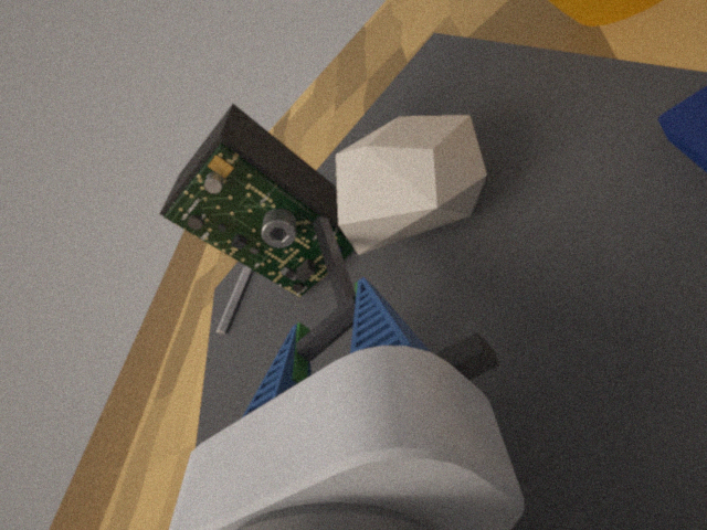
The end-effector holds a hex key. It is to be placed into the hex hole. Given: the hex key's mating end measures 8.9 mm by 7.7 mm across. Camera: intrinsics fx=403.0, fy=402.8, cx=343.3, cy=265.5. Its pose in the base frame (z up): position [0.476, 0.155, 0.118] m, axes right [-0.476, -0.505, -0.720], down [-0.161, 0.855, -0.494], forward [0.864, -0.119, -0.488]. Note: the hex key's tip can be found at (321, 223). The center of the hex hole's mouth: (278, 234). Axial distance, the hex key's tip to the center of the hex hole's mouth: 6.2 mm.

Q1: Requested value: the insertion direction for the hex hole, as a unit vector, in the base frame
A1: [0.80, -0.60, 0.00]
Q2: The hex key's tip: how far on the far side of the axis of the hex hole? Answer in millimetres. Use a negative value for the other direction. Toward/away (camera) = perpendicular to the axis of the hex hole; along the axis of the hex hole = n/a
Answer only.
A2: -11.7
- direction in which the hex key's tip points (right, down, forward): [-0.20, -0.54, 0.81]
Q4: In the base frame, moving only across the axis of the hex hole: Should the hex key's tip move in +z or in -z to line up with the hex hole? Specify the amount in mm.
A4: +z, 9.1 mm
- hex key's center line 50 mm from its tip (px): (340, 281)
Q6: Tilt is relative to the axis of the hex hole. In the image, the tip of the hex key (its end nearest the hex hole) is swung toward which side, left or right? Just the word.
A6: left
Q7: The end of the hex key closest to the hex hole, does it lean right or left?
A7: It leans left.
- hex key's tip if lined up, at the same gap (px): (278, 242)
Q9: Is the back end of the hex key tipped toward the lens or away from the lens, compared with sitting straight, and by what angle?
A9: Toward the lens, 7°
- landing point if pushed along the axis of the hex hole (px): (320, 216)
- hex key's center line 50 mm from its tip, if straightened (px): (325, 293)
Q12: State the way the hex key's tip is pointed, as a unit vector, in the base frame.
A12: [0.89, -0.46, 0.01]
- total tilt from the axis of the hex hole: 10°
